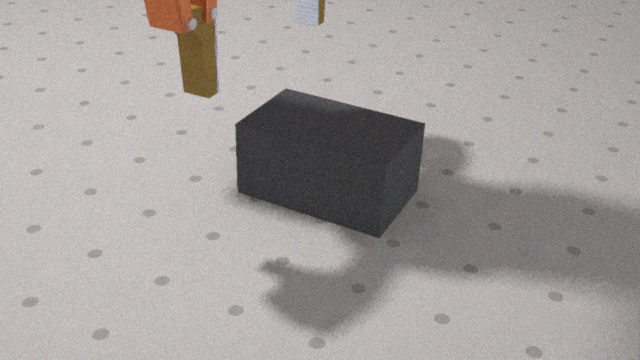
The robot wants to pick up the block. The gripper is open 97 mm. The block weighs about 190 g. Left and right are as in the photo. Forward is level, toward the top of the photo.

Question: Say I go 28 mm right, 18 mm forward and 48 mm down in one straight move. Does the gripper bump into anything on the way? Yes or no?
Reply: No
